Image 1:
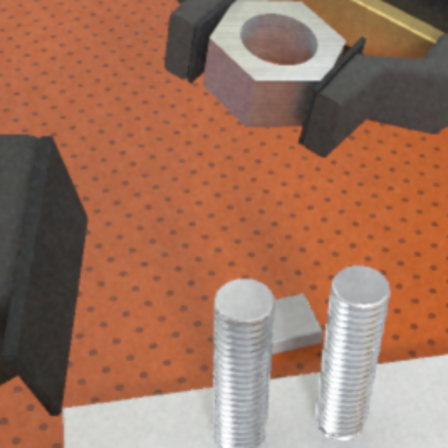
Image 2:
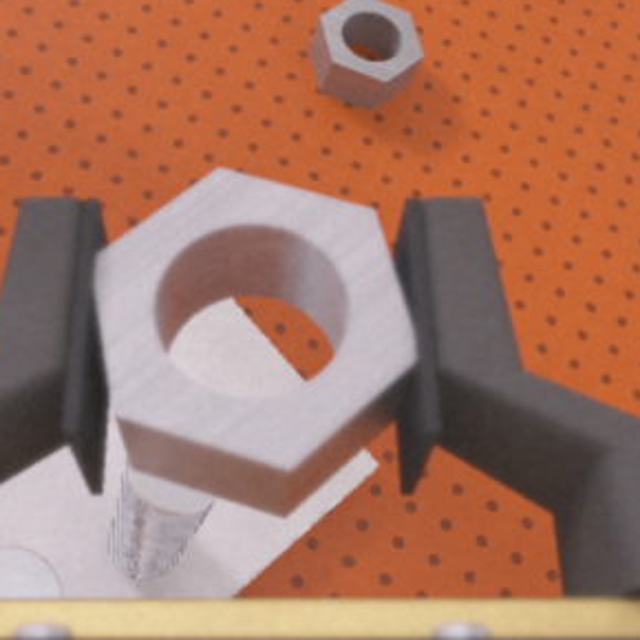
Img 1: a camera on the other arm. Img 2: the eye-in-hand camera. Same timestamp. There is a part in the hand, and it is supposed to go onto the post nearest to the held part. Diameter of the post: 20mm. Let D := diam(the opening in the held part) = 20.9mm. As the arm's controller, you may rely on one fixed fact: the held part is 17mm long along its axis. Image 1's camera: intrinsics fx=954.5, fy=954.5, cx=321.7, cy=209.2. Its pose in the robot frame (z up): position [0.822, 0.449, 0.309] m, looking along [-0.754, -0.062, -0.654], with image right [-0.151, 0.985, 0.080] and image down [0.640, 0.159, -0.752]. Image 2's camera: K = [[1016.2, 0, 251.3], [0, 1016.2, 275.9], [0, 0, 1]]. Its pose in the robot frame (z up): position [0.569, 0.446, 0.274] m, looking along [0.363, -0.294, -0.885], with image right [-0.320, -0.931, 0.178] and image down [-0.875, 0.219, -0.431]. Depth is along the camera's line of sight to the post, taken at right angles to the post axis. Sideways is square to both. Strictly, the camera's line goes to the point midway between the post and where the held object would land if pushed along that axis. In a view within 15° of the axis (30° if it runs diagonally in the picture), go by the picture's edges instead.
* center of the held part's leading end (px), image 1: (268,86)
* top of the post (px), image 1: (244,299)
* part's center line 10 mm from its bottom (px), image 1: (274,59)
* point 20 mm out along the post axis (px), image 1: (246,254)
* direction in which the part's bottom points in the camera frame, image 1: [-0.21, 0.64, 0.74]
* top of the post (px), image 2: (178,464)
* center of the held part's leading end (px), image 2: (251,372)
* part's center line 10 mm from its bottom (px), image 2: (251,335)
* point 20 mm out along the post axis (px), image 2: (191,433)
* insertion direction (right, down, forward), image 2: [-0.18, 0.43, 0.88]
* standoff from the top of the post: 76 mm
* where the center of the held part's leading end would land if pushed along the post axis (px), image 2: (179,514)
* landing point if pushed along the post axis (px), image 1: (258,280)
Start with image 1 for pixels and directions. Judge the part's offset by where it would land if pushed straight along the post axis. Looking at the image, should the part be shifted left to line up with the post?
Yes
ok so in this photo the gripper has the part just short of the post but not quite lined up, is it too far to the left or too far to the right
too far to the right
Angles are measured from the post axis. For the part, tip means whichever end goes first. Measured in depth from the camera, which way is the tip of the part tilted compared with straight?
Away from the camera
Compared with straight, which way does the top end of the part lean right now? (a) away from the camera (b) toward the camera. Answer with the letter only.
b
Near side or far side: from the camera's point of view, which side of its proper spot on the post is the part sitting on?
Far side
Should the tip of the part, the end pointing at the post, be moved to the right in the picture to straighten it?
Yes
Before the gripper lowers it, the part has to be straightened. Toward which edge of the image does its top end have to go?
Left
